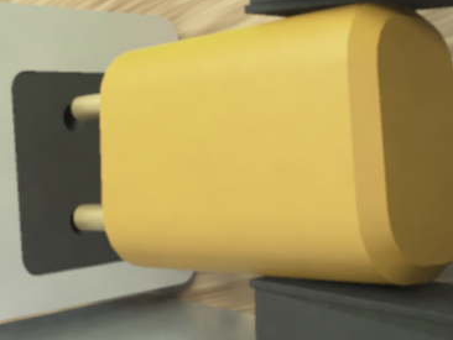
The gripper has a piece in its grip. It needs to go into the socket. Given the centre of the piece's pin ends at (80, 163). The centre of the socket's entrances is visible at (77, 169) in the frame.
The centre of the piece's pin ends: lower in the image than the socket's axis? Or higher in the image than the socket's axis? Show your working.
Leading end at (80, 163), socket at (77, 169)
Gap along the axis ≈ 6.4 mm
Pushed straight in, it lands at (56, 164)
Its miss has a component of 5.7 px toward the top of the picture
Scale that way ≈ 5.47 px/mm
Offset = 5.7 / 5.47 = 1.0 mm
=> higher
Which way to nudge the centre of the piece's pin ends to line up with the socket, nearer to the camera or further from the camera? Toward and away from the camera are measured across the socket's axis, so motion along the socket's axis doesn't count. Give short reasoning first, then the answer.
Leading end at (80, 163), socket at (77, 169)
Gap along the axis ≈ 6.4 mm
Pushed straight in, it lands at (56, 164)
Its miss has a component of 20.9 px nearer to the camera
Scale that way ≈ 4.02 px/mm
Offset = 20.9 / 4.02 = 5.2 mm
=> further
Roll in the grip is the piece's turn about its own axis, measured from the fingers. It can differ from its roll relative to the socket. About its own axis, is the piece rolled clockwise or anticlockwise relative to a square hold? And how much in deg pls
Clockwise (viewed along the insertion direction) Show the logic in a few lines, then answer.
Across its leading end, its midline runs from (79, 97) to (81, 229)
Square in the fingers, that would run from (75, 97) to (85, 229)
So it's rolled about 4° clockwise
=> 4 deg clockwise
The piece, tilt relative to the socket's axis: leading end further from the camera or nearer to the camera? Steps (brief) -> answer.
If it were straight, the piece would be seen about 44° from end-on
It's seen about 42° from end-on
Its rear end leans 44 - 42 = 2° nearer to the camera, so its leading end points further from the camera
=> further
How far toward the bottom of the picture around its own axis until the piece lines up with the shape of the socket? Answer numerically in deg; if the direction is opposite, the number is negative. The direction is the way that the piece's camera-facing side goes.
4
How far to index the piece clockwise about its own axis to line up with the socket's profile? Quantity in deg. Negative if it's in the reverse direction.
-4
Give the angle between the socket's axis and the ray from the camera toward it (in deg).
43
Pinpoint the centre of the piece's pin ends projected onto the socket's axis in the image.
(101, 167)
